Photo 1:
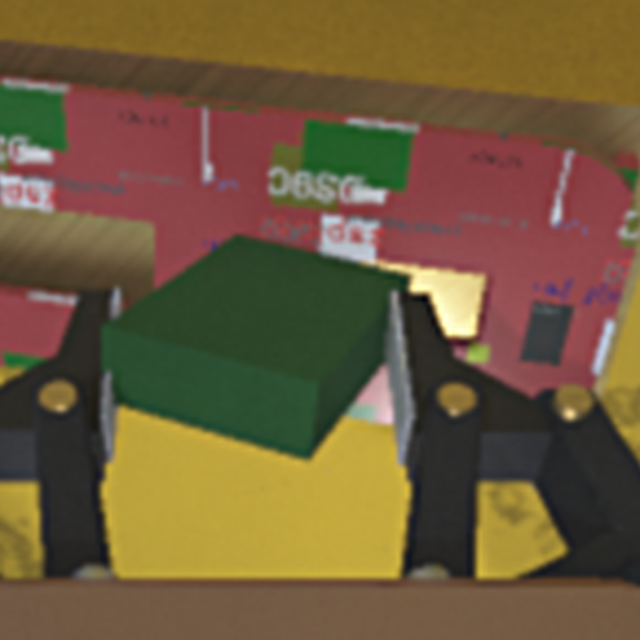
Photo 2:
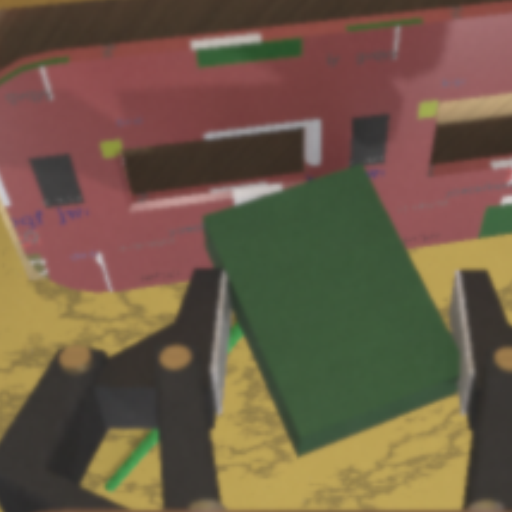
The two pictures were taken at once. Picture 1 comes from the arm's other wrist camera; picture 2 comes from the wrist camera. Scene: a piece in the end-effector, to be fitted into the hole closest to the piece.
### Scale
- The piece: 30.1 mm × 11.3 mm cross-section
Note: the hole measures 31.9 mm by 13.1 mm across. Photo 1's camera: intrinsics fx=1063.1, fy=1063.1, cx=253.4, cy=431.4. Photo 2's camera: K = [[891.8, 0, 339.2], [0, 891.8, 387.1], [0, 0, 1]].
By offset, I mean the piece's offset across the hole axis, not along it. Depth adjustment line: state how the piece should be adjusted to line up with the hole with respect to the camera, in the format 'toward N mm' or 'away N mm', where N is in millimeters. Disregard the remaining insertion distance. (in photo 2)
toward 6.0 mm

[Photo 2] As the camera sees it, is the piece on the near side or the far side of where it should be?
the far side

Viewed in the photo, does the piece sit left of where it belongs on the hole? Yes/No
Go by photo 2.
No

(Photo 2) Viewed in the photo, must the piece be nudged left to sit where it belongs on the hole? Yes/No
Yes

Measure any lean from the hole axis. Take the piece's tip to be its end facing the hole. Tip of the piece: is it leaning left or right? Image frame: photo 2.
Left.

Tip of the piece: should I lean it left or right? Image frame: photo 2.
Right.

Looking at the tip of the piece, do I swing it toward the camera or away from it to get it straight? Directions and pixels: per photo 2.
Away

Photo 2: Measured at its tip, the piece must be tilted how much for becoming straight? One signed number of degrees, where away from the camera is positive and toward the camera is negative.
+12°
